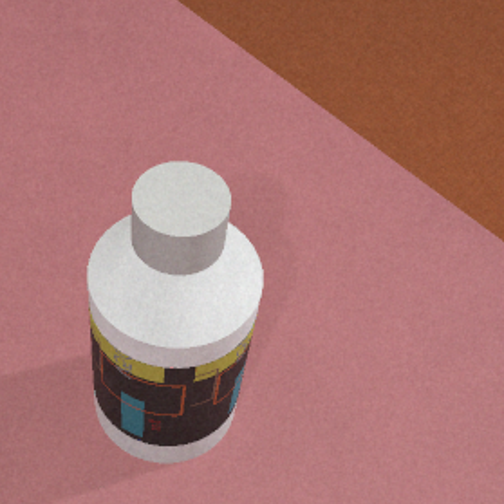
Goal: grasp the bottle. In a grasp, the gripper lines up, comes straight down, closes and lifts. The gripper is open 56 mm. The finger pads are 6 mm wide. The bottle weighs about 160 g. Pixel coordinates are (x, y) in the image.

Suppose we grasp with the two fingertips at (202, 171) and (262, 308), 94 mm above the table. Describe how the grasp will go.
It slips out as the fingers close.
